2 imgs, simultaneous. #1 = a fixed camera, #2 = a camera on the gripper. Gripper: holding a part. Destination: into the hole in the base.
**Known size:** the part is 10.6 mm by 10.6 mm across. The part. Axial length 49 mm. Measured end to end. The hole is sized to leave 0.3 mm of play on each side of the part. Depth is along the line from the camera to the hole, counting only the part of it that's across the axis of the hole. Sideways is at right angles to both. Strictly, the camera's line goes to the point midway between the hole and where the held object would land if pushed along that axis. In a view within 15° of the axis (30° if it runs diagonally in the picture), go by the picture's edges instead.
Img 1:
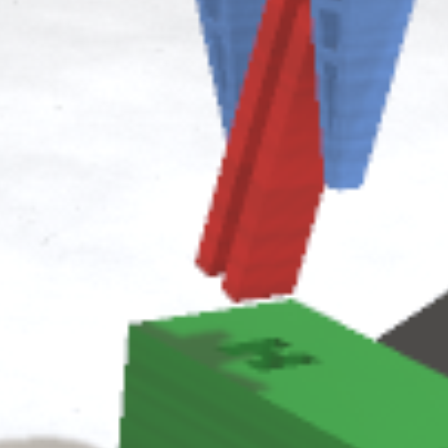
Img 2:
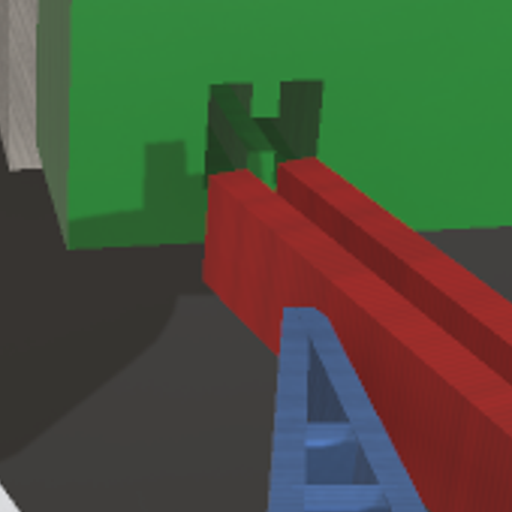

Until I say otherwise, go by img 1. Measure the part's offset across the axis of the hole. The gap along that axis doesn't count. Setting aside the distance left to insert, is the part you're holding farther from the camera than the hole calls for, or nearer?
Farther

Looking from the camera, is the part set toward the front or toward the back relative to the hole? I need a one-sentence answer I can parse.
It is set toward the back.

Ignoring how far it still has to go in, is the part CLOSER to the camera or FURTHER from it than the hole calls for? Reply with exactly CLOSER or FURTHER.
FURTHER

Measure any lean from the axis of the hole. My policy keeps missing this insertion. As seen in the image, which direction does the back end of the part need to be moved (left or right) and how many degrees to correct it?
Left, 9 degrees

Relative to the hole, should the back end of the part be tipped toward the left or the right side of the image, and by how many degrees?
Toward the left side, 9 degrees

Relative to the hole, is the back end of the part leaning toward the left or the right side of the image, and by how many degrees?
Toward the right side, 9 degrees

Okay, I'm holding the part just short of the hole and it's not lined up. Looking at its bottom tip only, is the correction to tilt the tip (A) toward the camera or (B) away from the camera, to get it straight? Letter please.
A

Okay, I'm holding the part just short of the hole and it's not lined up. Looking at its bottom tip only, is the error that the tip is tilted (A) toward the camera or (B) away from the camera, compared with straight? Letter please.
B

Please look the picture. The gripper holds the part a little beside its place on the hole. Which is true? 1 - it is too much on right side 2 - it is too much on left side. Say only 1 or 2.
2

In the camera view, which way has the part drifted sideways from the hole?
To the left
